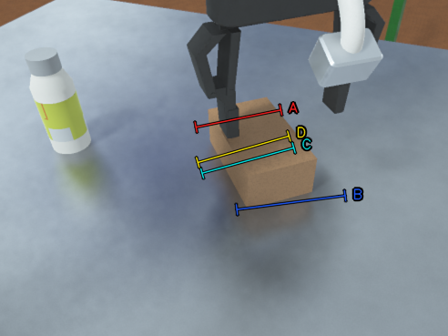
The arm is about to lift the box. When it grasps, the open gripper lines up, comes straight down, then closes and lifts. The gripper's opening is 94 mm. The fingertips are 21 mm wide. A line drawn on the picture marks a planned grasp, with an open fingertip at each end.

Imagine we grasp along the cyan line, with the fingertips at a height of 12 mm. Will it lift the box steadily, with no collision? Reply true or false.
true
